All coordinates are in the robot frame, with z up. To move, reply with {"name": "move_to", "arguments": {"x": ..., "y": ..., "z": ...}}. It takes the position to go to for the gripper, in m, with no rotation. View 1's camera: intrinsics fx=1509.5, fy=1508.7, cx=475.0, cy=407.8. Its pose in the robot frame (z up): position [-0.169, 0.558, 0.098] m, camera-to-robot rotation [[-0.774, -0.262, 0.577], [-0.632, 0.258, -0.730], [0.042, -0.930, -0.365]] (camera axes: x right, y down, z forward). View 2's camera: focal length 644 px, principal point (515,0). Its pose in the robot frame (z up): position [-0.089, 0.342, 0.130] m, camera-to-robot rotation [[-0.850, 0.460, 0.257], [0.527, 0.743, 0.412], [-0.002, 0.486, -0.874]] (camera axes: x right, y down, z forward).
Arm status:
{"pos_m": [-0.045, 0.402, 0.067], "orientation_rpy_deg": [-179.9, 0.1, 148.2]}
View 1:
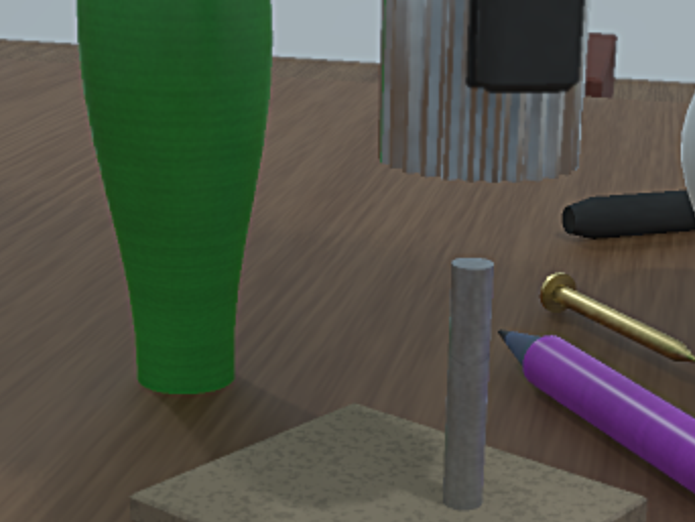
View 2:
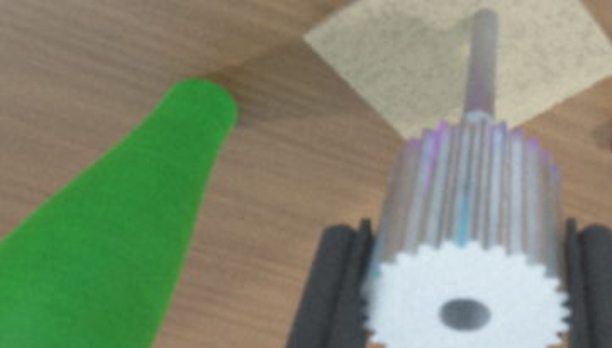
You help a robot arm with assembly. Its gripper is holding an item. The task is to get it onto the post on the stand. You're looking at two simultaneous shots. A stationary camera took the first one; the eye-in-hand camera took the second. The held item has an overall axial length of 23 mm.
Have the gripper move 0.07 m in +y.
{"name": "move_to", "arguments": {"x": -0.045, "y": 0.472, "z": 0.067}}
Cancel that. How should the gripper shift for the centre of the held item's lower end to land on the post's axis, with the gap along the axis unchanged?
{"name": "move_to", "arguments": {"x": -0.045, "y": 0.402, "z": 0.067}}
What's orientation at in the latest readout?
[-179.9, 0.1, 148.2]
